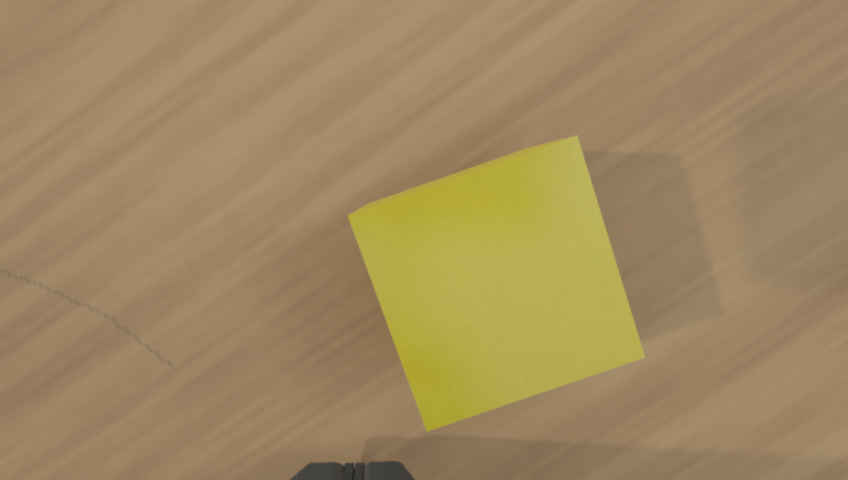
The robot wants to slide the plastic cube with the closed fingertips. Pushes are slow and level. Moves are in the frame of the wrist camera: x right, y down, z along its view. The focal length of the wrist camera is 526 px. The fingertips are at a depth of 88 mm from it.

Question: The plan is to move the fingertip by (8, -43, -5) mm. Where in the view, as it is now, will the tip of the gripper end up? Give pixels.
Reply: (405, 214)

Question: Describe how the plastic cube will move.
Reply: It slides, and turns clockwise by about 30° (seen from above).
